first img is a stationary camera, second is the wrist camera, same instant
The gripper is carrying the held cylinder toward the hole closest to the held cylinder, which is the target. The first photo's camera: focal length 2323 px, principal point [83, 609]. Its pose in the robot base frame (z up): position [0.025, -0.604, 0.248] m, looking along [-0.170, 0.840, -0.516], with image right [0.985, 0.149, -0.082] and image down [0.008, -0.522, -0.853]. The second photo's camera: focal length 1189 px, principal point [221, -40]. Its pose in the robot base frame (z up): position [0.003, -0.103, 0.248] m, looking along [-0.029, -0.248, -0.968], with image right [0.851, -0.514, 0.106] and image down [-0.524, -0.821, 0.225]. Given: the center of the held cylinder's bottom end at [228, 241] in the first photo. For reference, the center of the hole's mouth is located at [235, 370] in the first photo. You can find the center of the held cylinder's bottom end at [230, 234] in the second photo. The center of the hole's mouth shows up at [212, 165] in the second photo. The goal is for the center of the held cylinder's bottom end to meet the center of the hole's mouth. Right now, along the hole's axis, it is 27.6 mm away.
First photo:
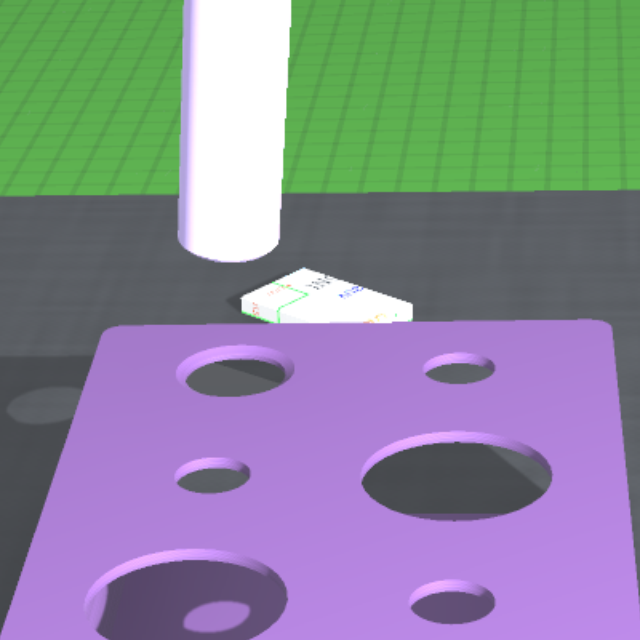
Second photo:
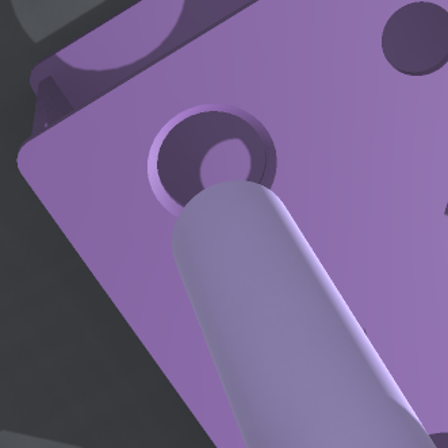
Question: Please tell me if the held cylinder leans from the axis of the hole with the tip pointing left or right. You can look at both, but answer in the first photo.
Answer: Left
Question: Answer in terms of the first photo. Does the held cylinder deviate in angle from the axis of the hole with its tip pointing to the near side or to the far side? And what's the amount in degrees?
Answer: 4 degrees to the far side
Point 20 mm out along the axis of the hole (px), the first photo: [230, 277]
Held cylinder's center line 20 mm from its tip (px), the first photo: [231, 145]
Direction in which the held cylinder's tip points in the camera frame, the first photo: [0.00, 0.81, 0.58]
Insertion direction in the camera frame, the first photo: [0.08, 0.85, 0.52]
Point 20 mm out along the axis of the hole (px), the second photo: [224, 212]
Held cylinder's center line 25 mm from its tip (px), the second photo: [270, 315]
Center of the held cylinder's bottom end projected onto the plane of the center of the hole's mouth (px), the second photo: [213, 166]
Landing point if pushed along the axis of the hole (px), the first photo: [235, 371]
